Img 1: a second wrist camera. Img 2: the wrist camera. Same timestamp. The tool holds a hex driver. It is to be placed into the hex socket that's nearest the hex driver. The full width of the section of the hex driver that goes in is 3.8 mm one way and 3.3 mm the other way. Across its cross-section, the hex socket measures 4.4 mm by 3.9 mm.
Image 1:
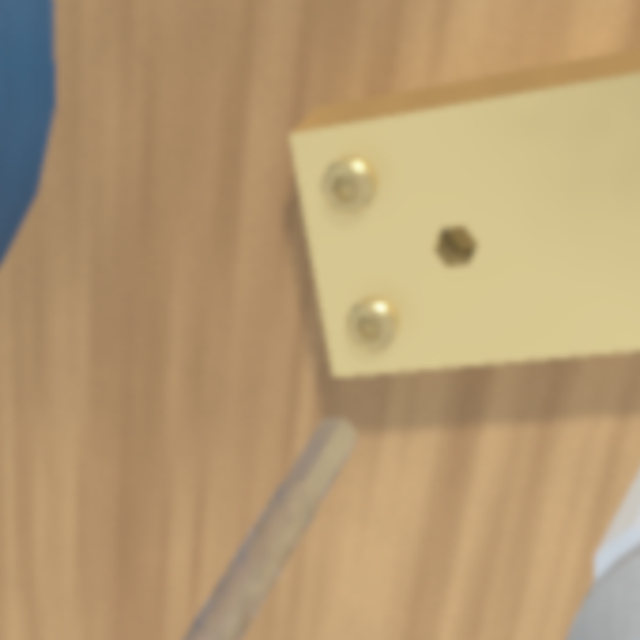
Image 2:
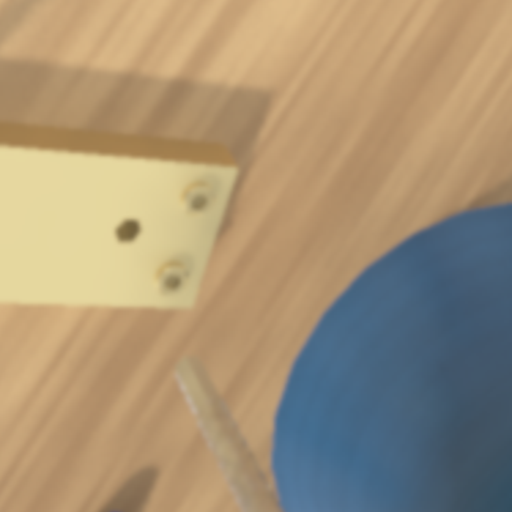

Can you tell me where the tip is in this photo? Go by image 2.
(187, 366)
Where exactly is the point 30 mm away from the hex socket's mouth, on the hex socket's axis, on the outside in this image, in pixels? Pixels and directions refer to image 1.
(347, 380)
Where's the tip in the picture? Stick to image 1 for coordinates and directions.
(337, 434)
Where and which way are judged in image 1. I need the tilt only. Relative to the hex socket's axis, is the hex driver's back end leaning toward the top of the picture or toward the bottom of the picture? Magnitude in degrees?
5.4 degrees down
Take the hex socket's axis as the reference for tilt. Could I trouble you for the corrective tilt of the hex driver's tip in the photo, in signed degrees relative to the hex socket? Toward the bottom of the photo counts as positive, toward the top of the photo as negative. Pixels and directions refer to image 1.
+5.4°
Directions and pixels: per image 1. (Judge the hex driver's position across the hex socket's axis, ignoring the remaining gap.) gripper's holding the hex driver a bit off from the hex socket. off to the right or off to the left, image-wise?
to the right
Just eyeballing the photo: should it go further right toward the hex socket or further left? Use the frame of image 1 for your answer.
It should go further left.
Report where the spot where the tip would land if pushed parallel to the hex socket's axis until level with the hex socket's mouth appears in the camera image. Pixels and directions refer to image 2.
(127, 217)
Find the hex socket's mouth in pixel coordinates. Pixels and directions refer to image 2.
(128, 230)
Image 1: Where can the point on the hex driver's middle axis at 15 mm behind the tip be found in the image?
(275, 536)
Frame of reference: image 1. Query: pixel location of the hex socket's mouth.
(455, 246)
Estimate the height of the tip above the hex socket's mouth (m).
0.0357
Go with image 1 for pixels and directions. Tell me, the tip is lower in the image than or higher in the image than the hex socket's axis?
lower
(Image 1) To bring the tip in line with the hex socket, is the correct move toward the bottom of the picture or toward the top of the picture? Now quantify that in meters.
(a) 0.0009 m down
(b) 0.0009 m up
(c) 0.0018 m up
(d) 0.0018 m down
c
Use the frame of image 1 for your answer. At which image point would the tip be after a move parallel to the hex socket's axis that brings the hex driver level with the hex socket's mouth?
(467, 268)
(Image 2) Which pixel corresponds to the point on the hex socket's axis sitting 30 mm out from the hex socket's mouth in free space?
(177, 354)
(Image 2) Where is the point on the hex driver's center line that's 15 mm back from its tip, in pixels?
(223, 436)
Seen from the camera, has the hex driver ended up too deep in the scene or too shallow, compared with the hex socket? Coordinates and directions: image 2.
Too shallow
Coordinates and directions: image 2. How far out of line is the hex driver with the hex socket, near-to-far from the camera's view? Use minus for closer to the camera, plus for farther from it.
-2.3 mm
